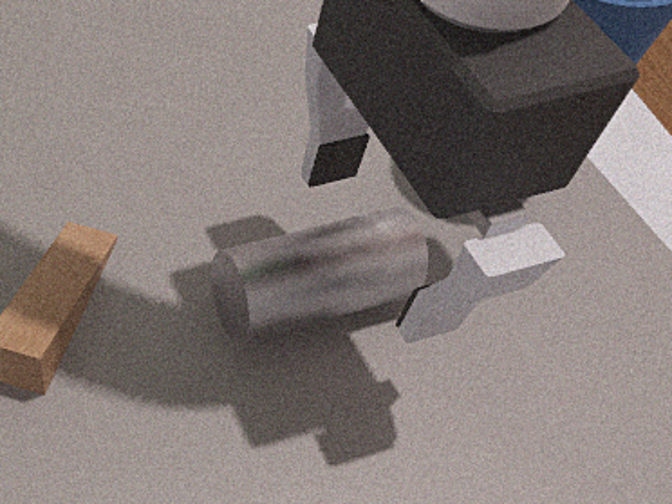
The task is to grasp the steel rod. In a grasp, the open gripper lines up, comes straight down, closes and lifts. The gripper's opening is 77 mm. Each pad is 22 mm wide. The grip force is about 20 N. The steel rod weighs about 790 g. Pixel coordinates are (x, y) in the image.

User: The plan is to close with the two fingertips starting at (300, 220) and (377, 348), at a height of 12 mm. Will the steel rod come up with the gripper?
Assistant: Yes
